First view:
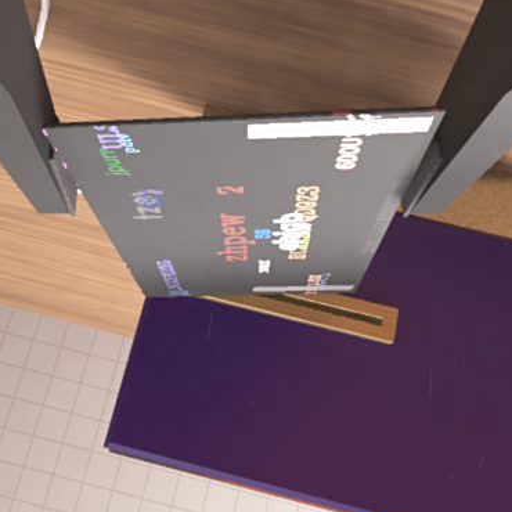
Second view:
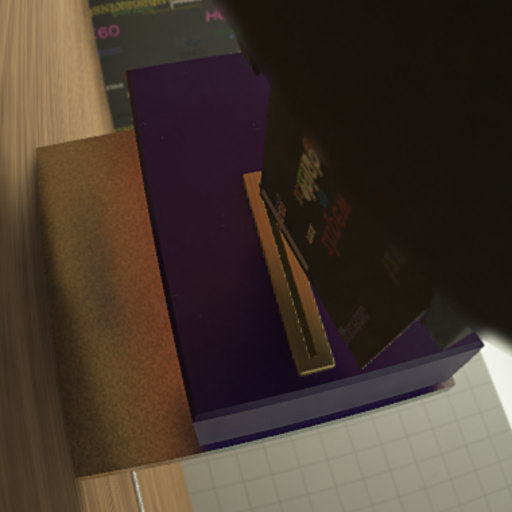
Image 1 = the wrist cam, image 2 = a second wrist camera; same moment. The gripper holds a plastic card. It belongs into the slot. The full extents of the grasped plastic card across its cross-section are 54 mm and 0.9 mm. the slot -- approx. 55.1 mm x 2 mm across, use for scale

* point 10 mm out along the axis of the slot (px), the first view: (287, 289)
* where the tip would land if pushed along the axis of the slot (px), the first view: (245, 300)
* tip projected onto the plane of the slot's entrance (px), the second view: (306, 291)

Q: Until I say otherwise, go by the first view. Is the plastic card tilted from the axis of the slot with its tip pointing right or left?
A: right
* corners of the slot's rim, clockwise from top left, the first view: (186, 270), (381, 318), (380, 325), (184, 277)
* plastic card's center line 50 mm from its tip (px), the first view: (244, 219)

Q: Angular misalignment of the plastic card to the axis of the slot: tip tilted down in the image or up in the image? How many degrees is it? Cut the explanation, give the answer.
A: down, 3 degrees

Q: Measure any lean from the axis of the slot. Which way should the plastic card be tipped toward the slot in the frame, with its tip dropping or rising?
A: rising
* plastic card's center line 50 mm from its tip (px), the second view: (338, 197)
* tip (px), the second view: (309, 278)
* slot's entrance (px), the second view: (285, 263)

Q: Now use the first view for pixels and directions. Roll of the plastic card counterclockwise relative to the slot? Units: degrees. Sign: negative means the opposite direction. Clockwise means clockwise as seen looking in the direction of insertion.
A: 14

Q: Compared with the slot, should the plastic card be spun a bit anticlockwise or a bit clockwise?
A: clockwise
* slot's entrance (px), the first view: (282, 297)
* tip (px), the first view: (248, 293)
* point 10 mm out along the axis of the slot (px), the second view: (288, 246)

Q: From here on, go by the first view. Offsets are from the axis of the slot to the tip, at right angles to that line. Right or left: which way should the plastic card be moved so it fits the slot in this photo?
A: right
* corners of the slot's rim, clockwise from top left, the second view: (258, 183), (265, 181), (316, 353), (309, 355)
